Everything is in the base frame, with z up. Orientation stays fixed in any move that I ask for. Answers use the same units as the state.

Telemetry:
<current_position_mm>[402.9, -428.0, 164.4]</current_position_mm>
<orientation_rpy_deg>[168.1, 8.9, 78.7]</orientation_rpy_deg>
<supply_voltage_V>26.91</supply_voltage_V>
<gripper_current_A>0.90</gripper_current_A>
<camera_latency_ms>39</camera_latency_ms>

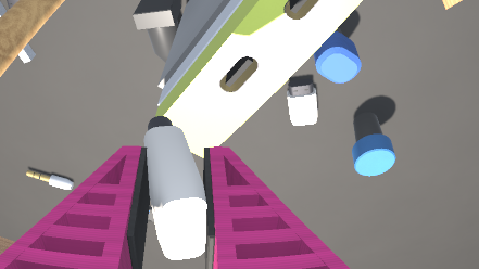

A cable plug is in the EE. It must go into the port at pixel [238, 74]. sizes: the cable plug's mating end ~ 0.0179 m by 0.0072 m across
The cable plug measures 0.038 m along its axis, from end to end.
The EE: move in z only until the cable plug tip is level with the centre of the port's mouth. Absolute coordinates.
[402.9, -428.0, 128.6]
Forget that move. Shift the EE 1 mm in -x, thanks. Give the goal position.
[401.9, -428.0, 164.4]
